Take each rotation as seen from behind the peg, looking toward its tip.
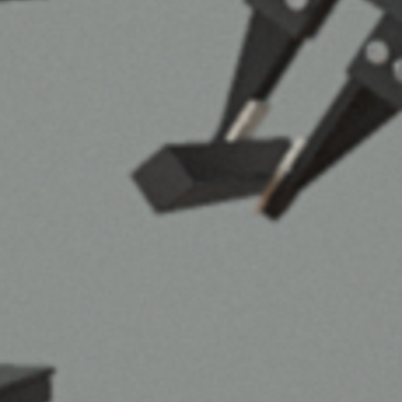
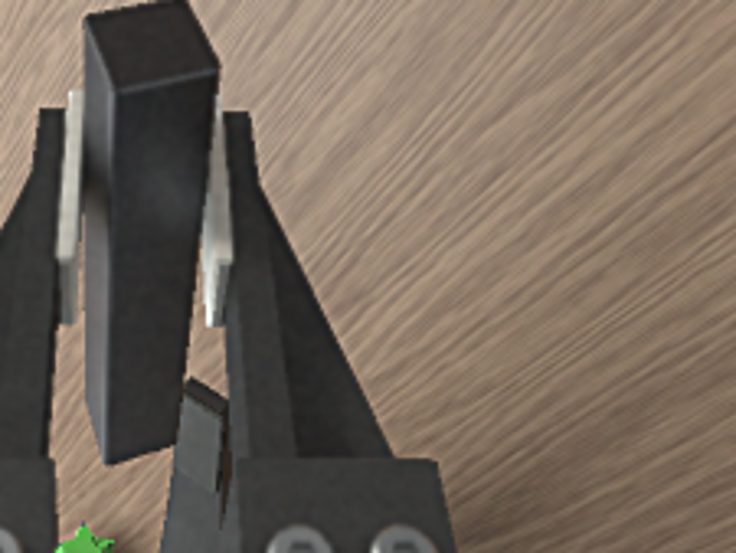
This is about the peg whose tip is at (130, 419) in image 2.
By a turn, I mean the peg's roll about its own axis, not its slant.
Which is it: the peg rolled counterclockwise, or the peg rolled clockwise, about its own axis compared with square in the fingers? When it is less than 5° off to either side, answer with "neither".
counterclockwise
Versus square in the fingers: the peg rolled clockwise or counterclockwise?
counterclockwise
